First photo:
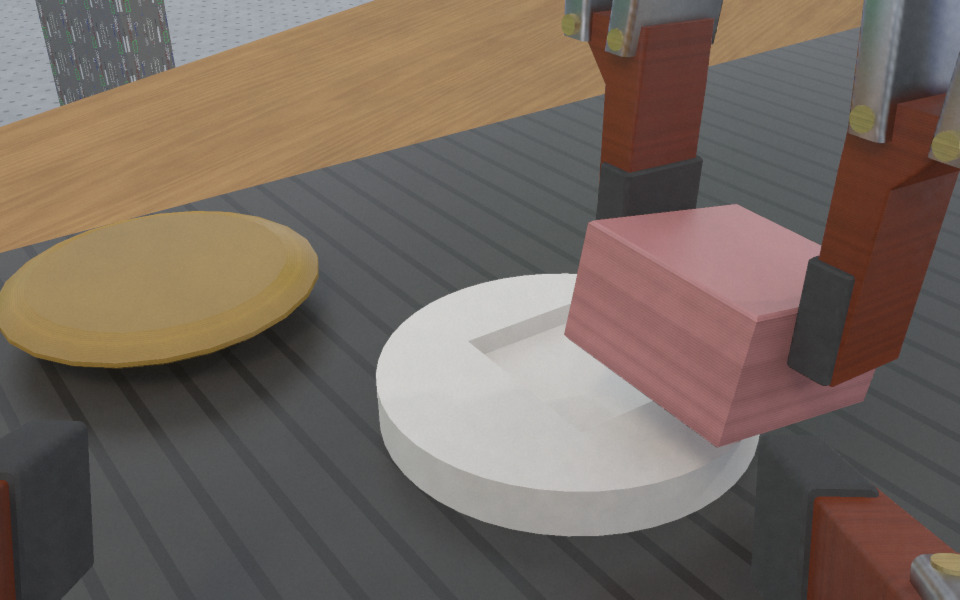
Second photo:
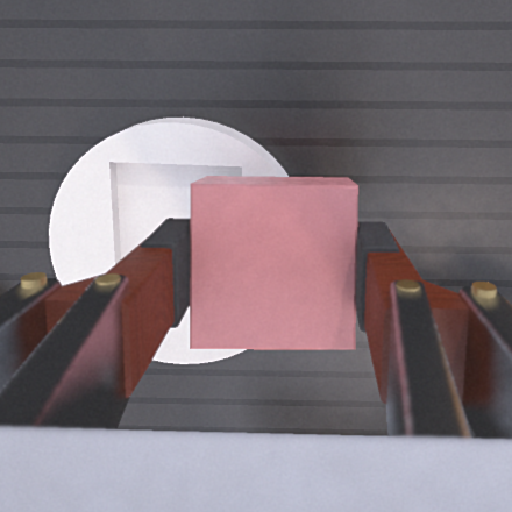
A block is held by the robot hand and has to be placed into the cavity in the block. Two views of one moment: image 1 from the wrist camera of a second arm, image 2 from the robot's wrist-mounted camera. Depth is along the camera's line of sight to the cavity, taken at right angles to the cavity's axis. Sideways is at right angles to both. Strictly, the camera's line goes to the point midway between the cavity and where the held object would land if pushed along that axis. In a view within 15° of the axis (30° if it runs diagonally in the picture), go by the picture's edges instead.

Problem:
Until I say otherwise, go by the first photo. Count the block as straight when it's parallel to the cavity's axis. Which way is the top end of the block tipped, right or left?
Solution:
It's tipped right.

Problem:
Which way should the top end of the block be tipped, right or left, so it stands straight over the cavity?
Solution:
It should be tipped left.

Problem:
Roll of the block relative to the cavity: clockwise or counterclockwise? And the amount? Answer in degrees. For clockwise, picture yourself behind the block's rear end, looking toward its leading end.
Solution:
counterclockwise, 1°

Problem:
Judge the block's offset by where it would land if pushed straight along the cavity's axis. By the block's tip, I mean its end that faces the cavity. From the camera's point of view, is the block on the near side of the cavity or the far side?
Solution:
The near side.

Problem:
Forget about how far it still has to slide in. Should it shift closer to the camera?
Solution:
No

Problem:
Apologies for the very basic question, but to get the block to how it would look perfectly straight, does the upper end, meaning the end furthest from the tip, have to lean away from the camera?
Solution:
No
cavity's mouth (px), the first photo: (596, 353)
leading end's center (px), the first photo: (710, 370)
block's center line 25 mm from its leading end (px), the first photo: (741, 267)
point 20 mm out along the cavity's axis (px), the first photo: (599, 284)
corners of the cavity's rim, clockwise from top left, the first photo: (467, 341), (608, 289), (731, 365), (581, 432)
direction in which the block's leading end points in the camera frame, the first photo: [-0.16, 0.89, 0.42]
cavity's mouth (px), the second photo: (177, 227)
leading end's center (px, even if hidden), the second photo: (277, 245)
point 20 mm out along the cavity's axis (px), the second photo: (160, 249)
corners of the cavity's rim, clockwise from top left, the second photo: (109, 161), (242, 166), (241, 288), (116, 283)
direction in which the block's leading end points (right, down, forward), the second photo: [-0.02, -0.04, 1.00]
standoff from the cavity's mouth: 15.2 mm
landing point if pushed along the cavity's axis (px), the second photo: (280, 229)
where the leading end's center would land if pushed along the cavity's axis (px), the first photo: (704, 425)
